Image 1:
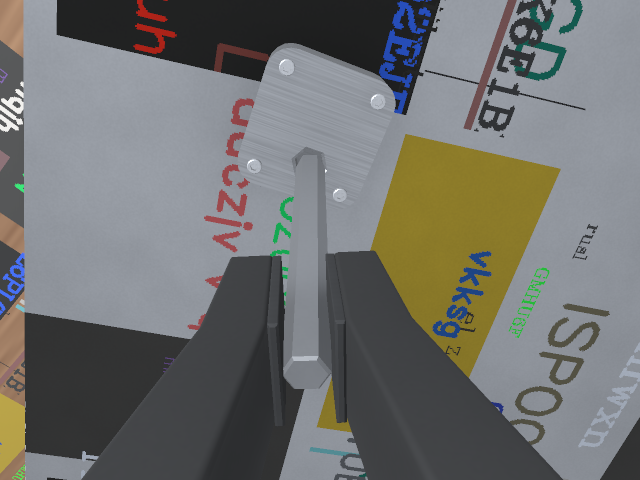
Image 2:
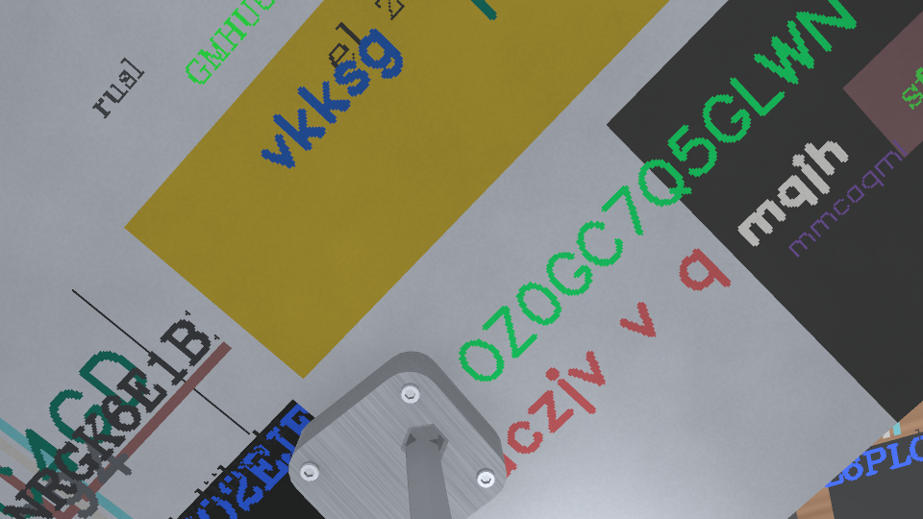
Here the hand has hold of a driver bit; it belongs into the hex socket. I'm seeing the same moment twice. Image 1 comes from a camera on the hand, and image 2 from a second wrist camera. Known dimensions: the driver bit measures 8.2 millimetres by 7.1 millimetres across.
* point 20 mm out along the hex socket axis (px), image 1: (310, 188)

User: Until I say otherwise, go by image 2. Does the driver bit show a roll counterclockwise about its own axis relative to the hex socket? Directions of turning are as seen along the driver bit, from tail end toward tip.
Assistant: yes

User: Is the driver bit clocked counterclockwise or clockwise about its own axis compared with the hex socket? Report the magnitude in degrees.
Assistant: counterclockwise, 22°

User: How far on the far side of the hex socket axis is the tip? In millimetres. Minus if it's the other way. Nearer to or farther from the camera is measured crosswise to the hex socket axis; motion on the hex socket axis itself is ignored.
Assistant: 0.5
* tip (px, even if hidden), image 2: (421, 453)
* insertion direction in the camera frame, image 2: [-0.03, -0.23, 0.97]

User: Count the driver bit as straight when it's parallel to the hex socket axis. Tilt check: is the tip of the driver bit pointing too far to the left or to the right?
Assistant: left

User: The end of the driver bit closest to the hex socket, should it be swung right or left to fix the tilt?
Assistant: It should be swung right.
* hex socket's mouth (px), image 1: (309, 164)
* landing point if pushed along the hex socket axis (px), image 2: (422, 446)
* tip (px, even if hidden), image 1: (310, 165)
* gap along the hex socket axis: 3.3 mm
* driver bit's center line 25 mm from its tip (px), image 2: (429, 508)

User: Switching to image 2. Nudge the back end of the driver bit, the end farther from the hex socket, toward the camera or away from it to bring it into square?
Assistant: Away from it

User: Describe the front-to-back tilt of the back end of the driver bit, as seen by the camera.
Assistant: Leaning toward the camera
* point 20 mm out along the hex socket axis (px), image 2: (422, 491)
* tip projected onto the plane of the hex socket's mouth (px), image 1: (310, 162)
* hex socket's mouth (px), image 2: (424, 444)
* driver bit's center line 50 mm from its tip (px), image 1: (308, 262)
